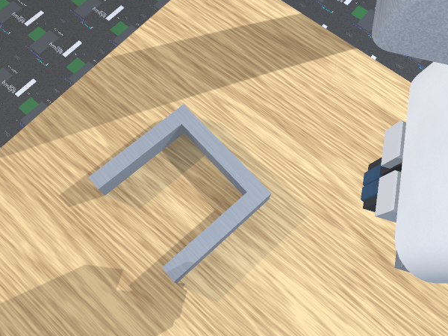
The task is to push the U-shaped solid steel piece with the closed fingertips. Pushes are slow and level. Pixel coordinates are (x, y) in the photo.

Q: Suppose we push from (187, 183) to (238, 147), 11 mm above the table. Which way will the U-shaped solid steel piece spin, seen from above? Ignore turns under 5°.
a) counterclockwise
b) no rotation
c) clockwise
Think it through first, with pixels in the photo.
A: In the photo, it goes mostly right.
The center of mass is at (191, 178).
The push's line passes through the center of mass.
Pushing right, through the center of mass, slides it with almost no turn.
Answer: b
